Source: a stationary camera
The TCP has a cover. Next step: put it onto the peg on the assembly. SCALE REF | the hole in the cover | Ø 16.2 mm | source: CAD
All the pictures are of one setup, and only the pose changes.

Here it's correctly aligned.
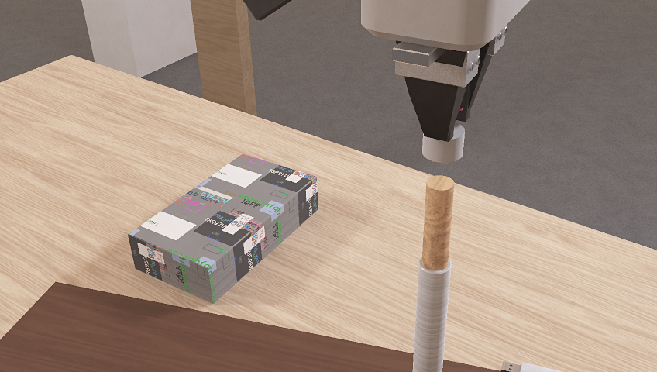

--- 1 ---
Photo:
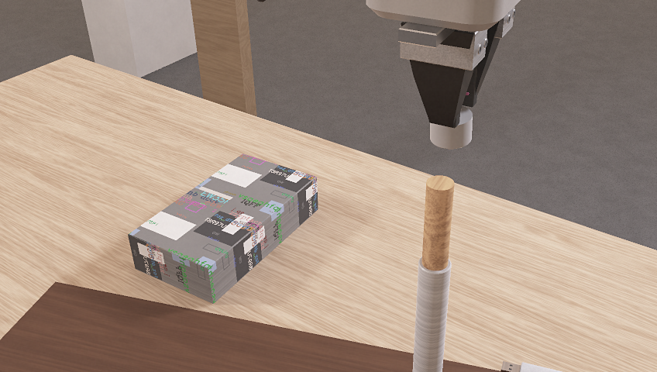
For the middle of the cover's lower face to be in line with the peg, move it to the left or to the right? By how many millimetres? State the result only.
left, 4 mm
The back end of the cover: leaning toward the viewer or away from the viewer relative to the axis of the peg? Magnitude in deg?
toward, 3°
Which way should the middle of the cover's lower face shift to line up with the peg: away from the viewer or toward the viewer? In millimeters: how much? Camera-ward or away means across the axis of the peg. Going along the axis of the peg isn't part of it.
away, 1 mm
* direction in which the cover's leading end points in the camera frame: [0.09, 0.81, 0.58]
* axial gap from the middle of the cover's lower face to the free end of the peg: 28 mm

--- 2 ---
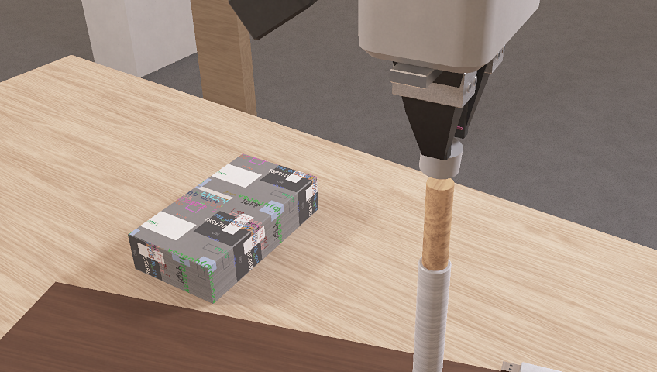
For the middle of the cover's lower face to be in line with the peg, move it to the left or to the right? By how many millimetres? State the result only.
right, 1 mm
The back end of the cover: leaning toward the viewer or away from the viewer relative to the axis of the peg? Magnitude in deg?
toward, 5°
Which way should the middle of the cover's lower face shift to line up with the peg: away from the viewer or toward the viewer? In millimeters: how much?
away, 3 mm
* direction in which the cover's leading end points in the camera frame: [-0.02, 0.78, 0.62]
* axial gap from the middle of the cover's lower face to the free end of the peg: 11 mm

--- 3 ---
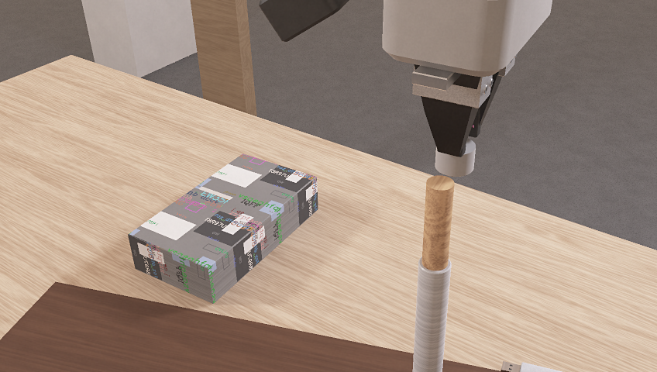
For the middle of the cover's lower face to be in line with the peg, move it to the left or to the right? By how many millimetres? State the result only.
left, 7 mm
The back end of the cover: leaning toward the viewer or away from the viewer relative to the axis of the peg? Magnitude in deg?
0°
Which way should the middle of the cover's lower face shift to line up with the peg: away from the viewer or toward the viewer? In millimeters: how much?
toward, 15 mm
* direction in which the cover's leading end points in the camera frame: [0.03, 0.84, 0.54]
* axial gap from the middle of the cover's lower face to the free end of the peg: 1 mm

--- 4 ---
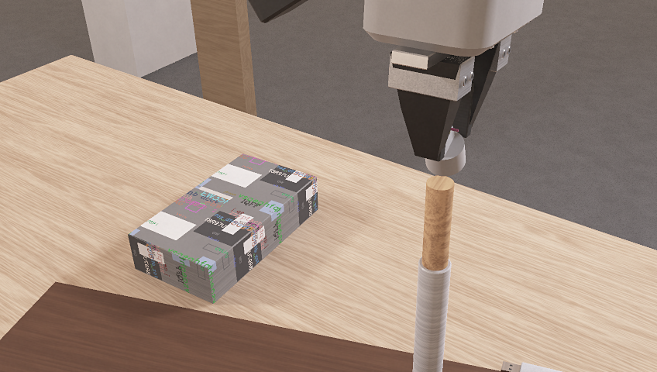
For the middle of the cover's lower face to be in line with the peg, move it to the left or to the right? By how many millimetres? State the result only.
left, 2 mm
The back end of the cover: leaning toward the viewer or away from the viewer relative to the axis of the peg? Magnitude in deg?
toward, 20°
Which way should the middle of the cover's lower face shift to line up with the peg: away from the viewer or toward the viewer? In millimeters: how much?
toward, 5 mm
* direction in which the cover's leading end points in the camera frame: [0.20, 0.61, 0.77]
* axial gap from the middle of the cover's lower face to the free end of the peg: 11 mm

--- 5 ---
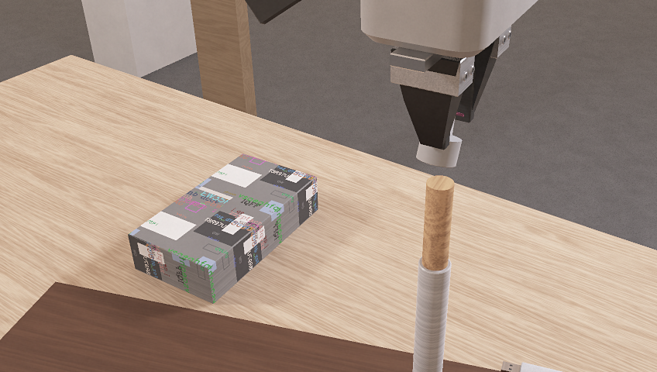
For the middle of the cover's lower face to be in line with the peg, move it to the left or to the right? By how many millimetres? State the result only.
right, 3 mm
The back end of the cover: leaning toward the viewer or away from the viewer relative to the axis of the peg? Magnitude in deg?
away, 18°
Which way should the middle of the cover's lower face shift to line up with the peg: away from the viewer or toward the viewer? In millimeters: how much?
away, 3 mm
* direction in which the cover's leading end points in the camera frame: [-0.19, 0.94, 0.28]
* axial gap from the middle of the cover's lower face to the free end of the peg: 15 mm

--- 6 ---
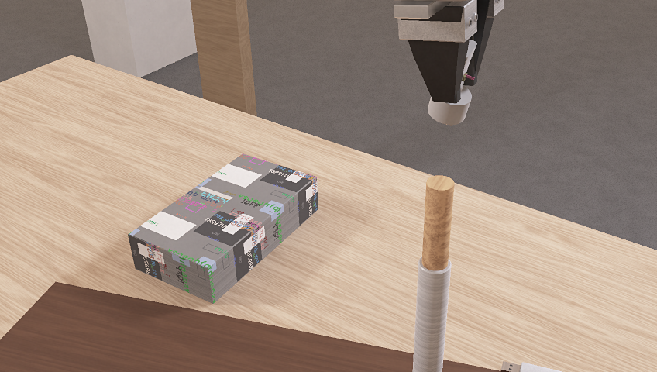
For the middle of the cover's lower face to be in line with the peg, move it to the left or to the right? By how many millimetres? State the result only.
left, 1 mm
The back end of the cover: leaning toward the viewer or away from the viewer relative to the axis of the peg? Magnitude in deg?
toward, 11°
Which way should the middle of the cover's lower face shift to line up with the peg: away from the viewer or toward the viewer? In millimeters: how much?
toward, 31 mm
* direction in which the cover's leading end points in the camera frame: [-0.13, 0.70, 0.70]
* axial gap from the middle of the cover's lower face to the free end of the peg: 27 mm

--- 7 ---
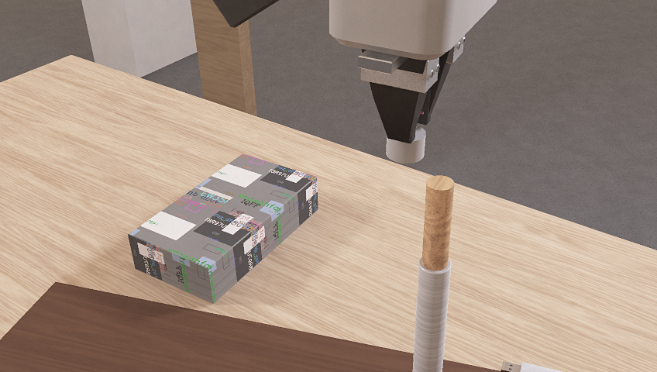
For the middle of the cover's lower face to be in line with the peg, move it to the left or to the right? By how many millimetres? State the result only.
right, 20 mm
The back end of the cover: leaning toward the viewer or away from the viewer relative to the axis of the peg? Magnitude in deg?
0°
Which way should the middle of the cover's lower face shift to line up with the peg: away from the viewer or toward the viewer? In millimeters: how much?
toward, 18 mm
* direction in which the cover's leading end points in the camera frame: [0.00, 0.84, 0.54]
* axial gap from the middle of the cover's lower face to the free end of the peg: 6 mm
